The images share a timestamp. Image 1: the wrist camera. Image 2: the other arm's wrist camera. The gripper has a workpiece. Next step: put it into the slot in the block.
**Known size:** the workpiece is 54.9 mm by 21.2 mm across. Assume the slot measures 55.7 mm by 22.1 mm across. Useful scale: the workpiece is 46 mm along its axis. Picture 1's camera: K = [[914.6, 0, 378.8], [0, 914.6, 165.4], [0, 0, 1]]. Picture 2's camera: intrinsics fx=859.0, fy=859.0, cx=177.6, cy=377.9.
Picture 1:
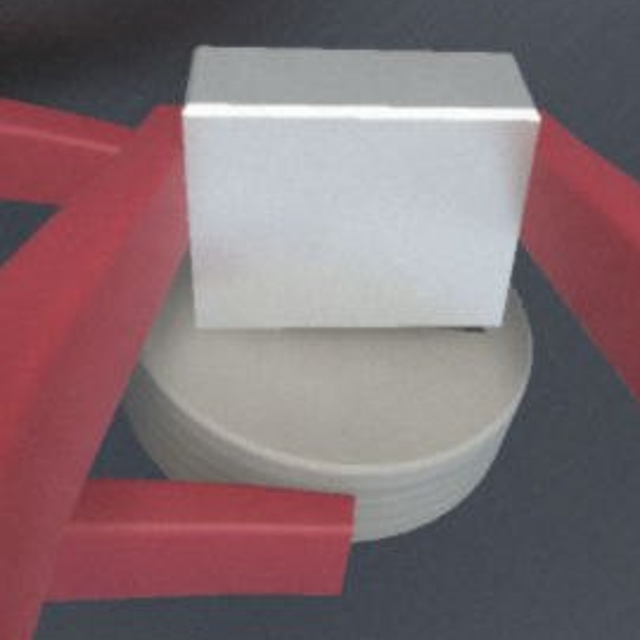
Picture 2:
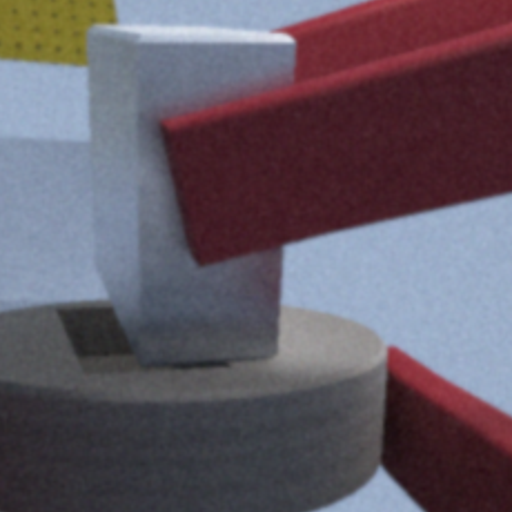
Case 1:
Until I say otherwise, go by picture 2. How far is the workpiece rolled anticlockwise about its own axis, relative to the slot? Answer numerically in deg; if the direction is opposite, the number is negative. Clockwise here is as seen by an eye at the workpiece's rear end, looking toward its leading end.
0
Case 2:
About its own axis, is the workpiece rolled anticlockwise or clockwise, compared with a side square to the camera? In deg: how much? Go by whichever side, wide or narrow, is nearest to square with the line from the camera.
12 deg anticlockwise
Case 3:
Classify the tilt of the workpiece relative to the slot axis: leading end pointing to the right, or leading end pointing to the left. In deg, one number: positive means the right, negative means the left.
0
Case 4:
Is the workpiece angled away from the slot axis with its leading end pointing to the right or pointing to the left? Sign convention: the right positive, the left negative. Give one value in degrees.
0
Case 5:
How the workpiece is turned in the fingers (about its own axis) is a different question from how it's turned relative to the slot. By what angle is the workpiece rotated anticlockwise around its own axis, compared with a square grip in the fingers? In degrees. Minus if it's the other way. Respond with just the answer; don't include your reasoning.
0
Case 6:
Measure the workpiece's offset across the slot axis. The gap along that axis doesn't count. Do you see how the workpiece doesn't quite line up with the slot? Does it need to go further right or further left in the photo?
It needs to go further left.
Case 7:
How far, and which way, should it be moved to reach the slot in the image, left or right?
7.6 mm left
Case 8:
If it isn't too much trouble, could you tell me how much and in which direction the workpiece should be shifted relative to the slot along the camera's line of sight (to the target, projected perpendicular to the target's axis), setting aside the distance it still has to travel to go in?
1.3 mm toward the camera
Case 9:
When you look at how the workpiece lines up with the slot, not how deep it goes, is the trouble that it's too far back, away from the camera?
Yes
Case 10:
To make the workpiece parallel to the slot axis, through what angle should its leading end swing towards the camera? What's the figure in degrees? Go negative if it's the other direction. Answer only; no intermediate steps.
+9
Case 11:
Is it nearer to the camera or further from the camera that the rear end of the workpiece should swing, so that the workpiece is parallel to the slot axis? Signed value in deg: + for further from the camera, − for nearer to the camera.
+9
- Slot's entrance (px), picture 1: (342, 279)
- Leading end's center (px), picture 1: (347, 291)
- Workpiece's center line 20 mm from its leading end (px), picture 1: (352, 206)
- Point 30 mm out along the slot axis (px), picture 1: (373, 158)
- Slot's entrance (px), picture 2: (129, 333)
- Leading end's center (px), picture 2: (172, 308)
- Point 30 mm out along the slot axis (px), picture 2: (126, 159)
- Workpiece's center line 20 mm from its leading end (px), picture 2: (172, 196)
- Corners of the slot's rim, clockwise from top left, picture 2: (55, 308), (160, 304), (231, 366), (84, 374)
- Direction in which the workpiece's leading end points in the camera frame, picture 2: [-0.01, 0.92, 0.40]
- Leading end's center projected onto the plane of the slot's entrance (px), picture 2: (172, 331)
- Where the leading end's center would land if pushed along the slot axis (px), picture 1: (343, 306)
